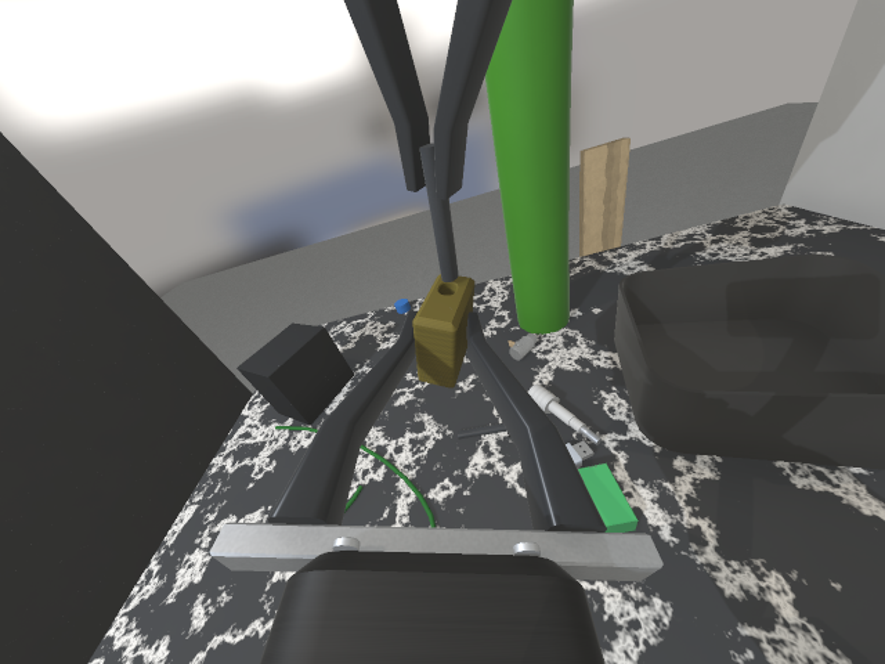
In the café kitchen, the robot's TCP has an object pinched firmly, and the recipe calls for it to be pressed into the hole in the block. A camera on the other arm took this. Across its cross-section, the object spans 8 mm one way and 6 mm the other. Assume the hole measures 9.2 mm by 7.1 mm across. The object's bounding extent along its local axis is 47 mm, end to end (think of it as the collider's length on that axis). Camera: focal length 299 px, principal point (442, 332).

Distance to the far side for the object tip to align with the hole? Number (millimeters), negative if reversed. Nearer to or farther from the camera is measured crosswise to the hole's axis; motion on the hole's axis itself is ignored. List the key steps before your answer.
Leading end at (450, 277), hole at (447, 288)
Gap along the axis ≈ 2.3 mm
Pushed straight in, it lands at (450, 282)
Its miss has a component of 5.9 px to the far side
Scale that way ≈ 1.38 px/mm
Offset = 5.9 / 1.38 = 4.3 mm
Answer: -4.3

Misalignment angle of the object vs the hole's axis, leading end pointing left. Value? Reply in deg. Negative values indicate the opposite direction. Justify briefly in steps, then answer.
Leading end at (450, 277)
30 mm back along its center line: (439, 202)
If it were straight, that would be at (451, 203)
The difference has a component of 12.2 px left
At about 2.88 px/mm, that's 12.2 / 2.88 = 4.2 mm
Its rear end leans asin(4.2 / 30) = 8° that way, so its leading end points right
Answer: -8

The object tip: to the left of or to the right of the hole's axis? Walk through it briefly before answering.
Leading end at (450, 277), hole at (447, 288)
Gap along the axis ≈ 2.3 mm
Pushed straight in, it lands at (450, 282)
Its miss has a component of 2.2 px right
Scale that way ≈ 2.42 px/mm
Offset = 2.2 / 2.42 = 0.9 mm
Answer: Right

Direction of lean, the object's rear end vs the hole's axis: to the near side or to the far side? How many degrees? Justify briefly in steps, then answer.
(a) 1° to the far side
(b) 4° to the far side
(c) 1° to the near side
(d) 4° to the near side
Leading end at (450, 277)
30 mm back along its center line: (439, 202)
If it were straight, that would be at (451, 203)
The difference has a component of 2.0 px to the far side
At about 1.07 px/mm, that's 2.0 / 1.07 = 1.9 mm
Its rear end leans asin(1.9 / 30) = 4° that way, so its leading end points to the near side
Answer: b
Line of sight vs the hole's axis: 55°
